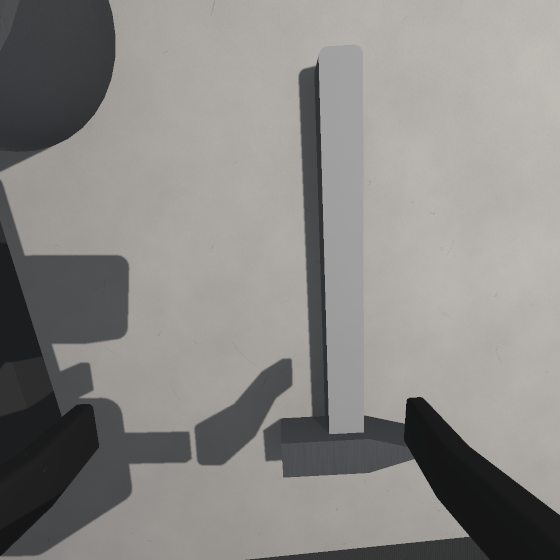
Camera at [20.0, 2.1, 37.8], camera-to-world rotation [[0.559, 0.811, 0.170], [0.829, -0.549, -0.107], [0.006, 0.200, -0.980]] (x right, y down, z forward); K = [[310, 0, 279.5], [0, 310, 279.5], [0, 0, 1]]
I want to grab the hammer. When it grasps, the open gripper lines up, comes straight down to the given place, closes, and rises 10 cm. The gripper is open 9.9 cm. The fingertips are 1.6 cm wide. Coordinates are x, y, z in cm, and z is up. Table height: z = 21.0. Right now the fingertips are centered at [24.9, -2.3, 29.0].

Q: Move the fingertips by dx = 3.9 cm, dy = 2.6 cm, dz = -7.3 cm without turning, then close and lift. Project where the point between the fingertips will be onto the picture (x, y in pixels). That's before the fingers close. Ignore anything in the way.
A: [339, 367]

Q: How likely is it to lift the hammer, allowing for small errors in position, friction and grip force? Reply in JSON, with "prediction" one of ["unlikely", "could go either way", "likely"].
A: {"prediction": "likely"}
